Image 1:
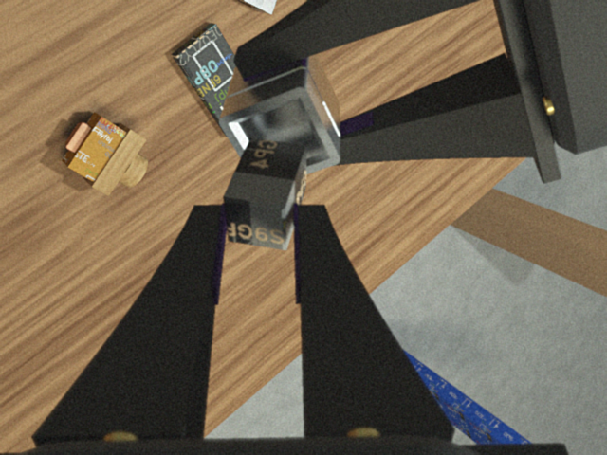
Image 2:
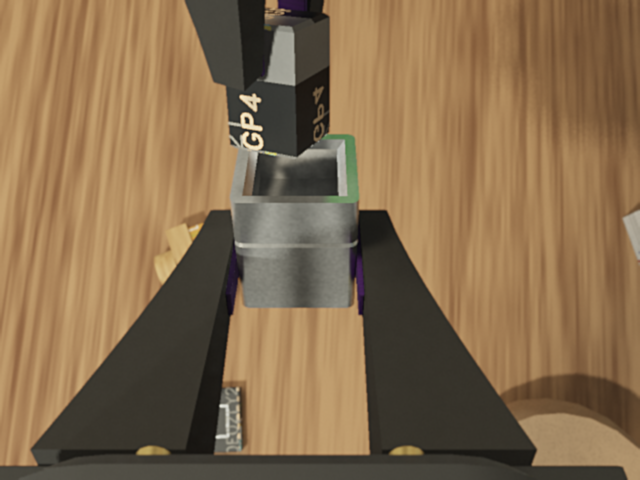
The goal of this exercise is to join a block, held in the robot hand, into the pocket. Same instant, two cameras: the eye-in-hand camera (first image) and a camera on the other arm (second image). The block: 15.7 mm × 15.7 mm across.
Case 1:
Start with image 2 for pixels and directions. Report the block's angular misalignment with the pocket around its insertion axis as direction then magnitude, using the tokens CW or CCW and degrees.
CW 25
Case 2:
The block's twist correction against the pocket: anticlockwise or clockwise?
The twist correction is anticlockwise.
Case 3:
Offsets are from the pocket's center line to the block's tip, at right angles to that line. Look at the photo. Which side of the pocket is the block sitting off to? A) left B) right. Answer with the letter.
A
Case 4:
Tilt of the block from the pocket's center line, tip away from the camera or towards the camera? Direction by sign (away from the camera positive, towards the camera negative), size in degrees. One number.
-10
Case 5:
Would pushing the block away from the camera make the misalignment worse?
Yes
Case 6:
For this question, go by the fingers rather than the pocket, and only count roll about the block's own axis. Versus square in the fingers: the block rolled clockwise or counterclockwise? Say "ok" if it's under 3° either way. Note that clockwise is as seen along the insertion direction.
ok
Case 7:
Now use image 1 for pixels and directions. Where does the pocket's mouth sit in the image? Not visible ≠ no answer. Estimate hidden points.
[280, 141]
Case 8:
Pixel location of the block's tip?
[279, 162]
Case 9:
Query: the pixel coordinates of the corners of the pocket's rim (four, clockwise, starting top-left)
[236, 126], [296, 103], [323, 156], [266, 175]
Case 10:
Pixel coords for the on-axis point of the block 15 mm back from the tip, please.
[265, 197]
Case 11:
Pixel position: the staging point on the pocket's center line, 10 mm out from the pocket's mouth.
[277, 161]
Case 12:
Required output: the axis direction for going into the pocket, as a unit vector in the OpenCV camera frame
[0.04, -0.65, 0.76]
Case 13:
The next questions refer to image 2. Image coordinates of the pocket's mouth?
[296, 166]
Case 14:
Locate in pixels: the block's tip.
[281, 142]
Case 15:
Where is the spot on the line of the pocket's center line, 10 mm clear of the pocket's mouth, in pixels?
[295, 126]
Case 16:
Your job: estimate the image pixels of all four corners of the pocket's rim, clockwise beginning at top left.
[257, 143], [337, 143], [339, 190], [250, 190]
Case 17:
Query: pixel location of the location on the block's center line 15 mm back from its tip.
[278, 72]
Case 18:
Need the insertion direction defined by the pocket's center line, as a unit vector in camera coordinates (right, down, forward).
[0.00, 0.76, 0.65]
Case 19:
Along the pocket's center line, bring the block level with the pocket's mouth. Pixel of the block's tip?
[282, 162]
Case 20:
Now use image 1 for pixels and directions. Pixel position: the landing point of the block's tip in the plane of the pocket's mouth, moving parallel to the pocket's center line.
[280, 151]
